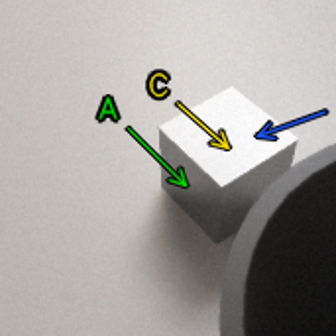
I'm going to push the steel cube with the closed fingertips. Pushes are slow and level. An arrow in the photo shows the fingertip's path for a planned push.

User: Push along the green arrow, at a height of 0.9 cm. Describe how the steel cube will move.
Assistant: It slides, and turns counterclockwise by about 25° (seen from above).
